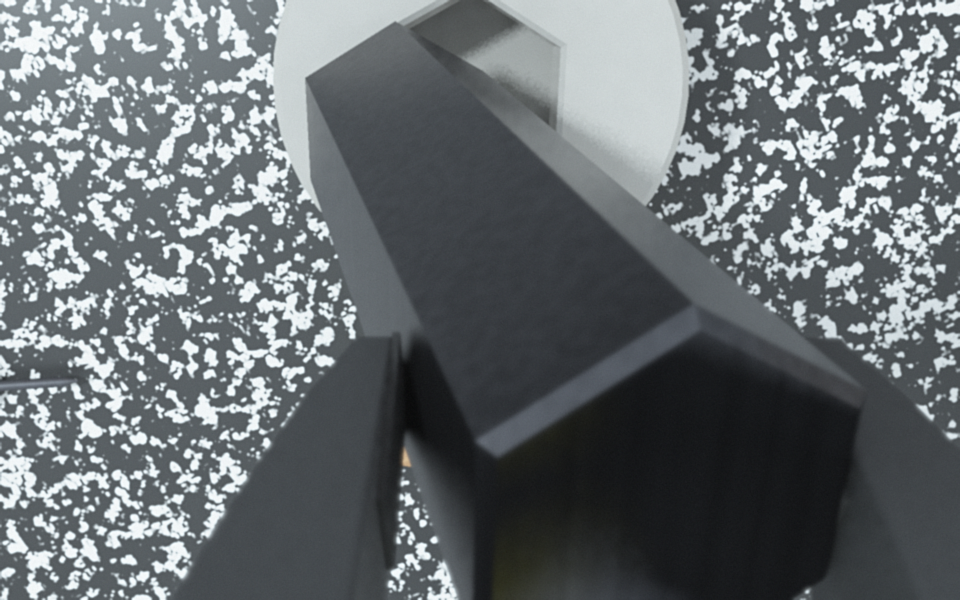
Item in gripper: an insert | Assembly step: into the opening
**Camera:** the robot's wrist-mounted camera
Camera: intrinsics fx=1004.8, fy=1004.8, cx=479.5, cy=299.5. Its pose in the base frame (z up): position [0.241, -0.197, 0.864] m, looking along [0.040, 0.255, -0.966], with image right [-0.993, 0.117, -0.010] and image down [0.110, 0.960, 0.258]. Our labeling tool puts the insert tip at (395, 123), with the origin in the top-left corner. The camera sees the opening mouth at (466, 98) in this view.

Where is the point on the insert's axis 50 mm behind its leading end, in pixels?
(467, 226)

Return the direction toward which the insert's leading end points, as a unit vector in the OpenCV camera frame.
[-0.26, -0.42, 0.87]

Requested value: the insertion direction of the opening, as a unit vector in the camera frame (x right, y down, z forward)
[0.01, -0.26, 0.97]

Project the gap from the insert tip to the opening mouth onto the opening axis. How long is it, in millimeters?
Can't tell exactly when looking along the axis: probably 2 to 21 mm. A look from the side would settle it.

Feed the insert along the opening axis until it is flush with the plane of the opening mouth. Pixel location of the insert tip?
(399, 119)

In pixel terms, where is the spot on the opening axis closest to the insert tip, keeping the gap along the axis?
(465, 101)

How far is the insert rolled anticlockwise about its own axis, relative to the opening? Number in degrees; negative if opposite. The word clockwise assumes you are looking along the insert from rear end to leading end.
2

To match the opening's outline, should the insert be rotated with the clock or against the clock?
with

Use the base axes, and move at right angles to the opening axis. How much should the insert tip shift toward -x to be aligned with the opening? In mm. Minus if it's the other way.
12.4

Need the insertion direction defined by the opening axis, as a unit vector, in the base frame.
[0.00, 0.00, -1.00]

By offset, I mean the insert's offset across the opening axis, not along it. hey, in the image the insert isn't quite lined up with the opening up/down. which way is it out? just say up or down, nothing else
down

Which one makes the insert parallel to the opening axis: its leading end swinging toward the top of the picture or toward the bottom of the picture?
Down

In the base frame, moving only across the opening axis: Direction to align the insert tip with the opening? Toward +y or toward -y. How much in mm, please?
-y, 2.3 mm

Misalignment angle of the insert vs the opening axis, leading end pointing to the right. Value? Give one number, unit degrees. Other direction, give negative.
-15

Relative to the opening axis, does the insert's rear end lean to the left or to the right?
Right
